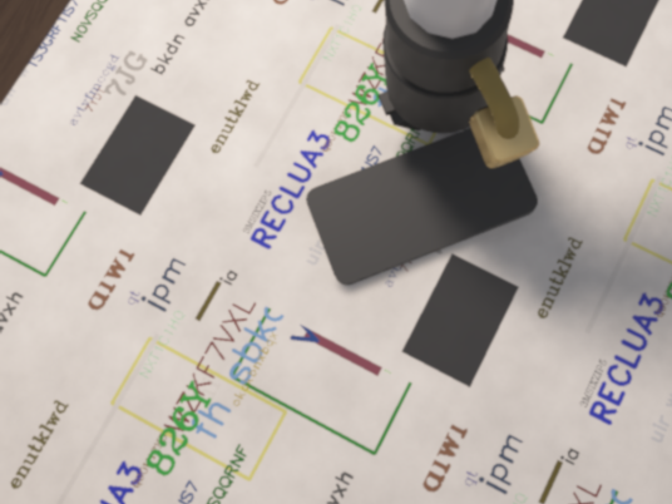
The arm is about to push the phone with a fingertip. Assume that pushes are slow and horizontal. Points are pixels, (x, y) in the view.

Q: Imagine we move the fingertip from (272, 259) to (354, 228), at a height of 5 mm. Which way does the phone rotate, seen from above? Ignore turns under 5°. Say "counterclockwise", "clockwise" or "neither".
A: neither
